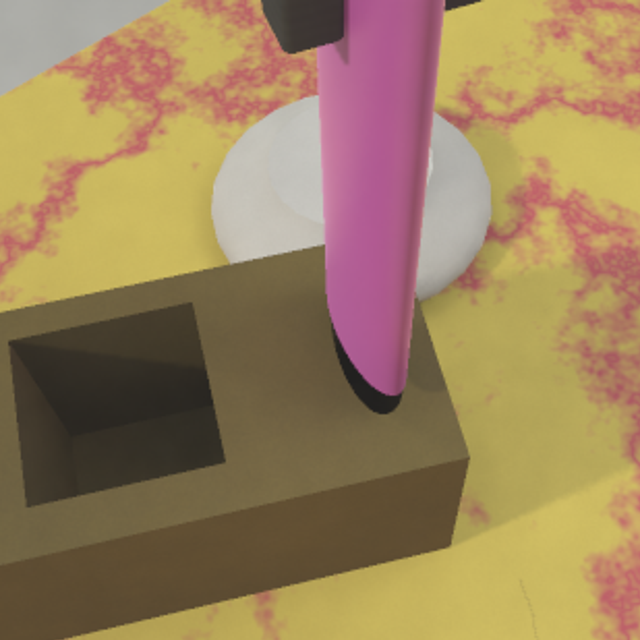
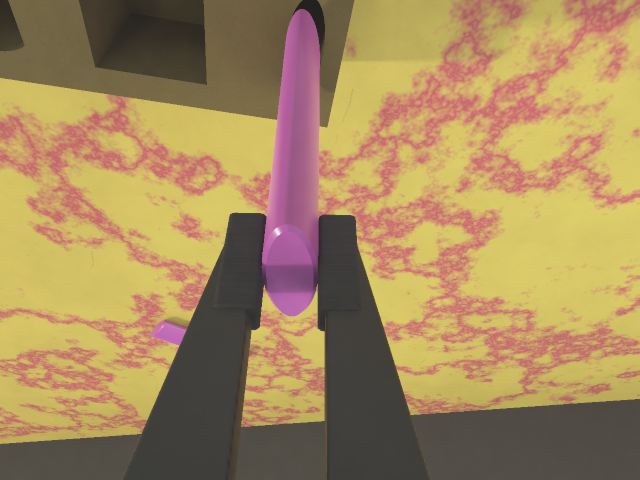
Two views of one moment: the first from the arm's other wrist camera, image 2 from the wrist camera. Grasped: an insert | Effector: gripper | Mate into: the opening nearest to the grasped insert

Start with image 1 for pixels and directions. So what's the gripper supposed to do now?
Turn the insert 8° clockwise, as seen from its tail end. Move the insert 0.6 mm away from the camera. Then slide it straight in.
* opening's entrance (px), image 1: (366, 344)
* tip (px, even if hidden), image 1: (365, 332)
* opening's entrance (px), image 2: (304, 49)
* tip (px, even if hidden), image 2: (302, 58)
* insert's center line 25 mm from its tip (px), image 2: (300, 99)
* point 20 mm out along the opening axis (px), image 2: (301, 79)
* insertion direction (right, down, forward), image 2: [0.03, -0.77, 0.64]
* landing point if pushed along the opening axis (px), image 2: (303, 50)
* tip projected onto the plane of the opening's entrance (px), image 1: (365, 346)

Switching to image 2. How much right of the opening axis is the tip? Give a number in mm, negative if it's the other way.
-0.3
